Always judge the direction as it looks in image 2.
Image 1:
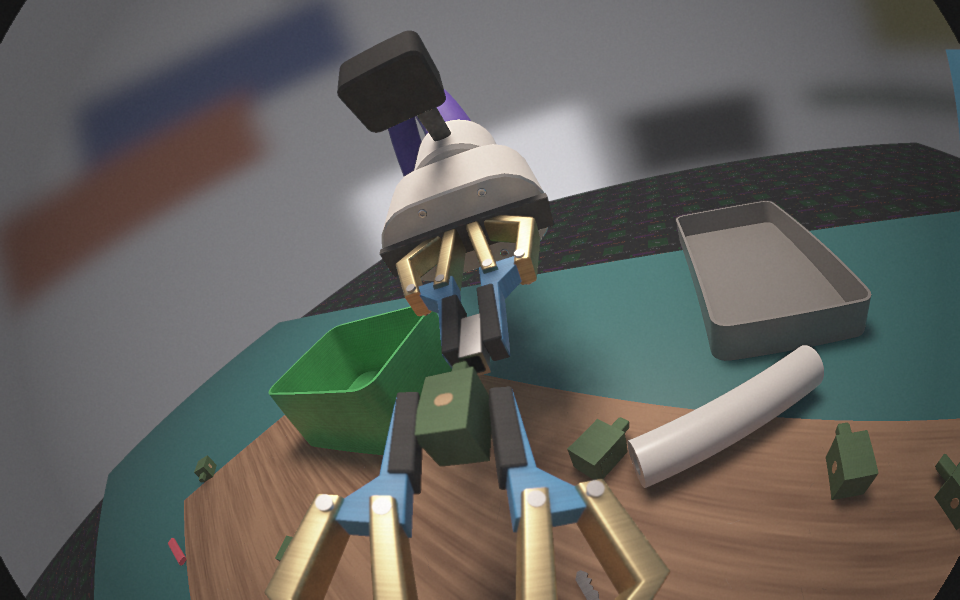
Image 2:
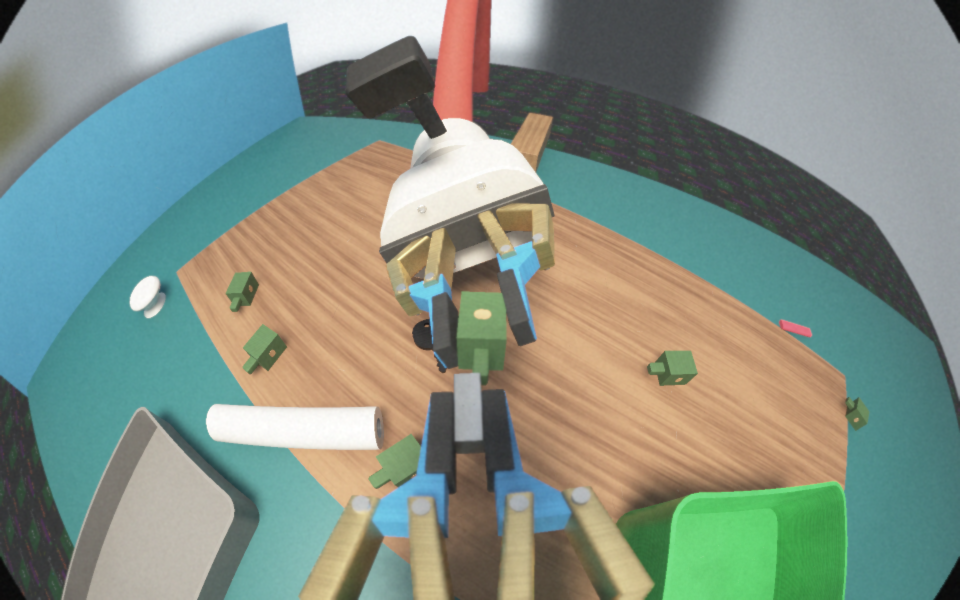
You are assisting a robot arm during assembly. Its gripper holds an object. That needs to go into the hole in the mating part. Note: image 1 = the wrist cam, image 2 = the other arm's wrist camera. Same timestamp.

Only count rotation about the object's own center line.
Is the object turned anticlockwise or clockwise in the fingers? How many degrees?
Clockwise, 21°
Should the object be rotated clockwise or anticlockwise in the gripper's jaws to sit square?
Anticlockwise
